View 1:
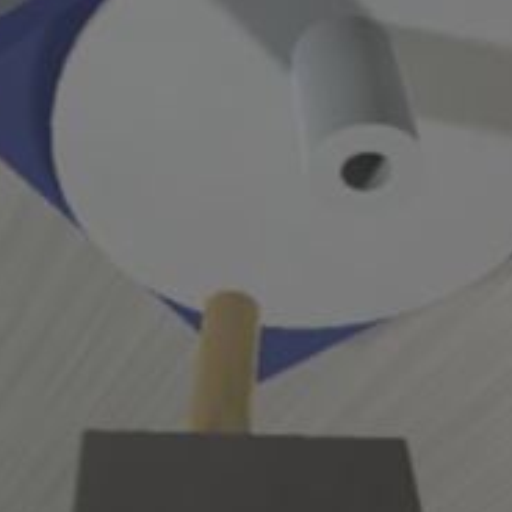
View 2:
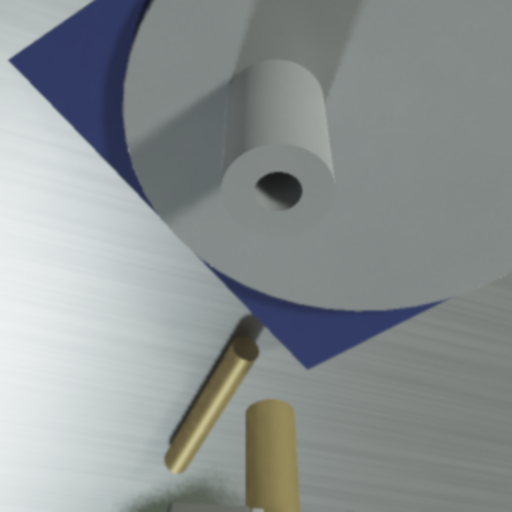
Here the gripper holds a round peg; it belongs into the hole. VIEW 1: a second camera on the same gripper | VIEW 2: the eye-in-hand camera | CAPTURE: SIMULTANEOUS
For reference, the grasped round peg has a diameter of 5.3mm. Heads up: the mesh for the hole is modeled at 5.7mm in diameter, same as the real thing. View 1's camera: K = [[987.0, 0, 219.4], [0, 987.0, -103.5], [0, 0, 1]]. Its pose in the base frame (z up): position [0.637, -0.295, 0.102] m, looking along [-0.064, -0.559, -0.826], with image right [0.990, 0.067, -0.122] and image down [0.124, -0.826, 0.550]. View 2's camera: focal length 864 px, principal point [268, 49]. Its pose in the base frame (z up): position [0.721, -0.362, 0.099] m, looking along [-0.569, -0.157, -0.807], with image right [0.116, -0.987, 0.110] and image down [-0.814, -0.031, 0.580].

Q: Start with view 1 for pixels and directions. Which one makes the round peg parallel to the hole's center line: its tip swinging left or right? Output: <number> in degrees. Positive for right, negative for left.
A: -7

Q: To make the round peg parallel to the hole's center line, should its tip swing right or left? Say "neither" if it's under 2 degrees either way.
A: left

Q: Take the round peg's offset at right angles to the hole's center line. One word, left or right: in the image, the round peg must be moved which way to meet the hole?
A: right

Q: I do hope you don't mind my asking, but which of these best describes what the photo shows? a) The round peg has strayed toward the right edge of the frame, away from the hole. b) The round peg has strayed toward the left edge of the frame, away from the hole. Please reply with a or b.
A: b

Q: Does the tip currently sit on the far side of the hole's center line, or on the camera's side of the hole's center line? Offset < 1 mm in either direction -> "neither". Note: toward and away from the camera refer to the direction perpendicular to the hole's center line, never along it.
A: camera's side

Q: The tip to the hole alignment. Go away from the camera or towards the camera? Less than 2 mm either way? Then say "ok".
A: away

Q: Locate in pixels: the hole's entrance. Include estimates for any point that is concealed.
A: [366, 171]

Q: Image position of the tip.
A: [232, 309]

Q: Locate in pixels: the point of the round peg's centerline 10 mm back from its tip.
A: [221, 409]

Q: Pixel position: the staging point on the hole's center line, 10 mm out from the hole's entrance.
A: [380, 241]

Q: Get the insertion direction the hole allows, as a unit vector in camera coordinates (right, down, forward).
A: [-0.01, -0.46, 0.89]

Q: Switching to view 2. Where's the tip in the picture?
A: [269, 413]

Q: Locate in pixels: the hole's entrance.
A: [278, 191]

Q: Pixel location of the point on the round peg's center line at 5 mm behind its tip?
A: [271, 458]

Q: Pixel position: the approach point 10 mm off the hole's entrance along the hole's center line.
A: [280, 248]

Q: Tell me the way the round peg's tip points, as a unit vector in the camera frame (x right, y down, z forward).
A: [-0.03, -0.57, 0.82]

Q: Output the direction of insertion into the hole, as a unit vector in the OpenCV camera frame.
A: [-0.01, -0.46, 0.89]

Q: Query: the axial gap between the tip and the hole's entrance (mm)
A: 18.7 mm

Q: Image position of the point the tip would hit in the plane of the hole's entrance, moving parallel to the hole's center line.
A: [267, 289]

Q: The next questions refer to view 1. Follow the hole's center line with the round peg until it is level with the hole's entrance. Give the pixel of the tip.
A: [228, 167]

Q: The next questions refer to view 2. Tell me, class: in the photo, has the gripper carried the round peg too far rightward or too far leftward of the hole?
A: It has carried it too far leftward.

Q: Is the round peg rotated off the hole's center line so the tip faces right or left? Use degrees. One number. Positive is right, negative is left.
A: -1
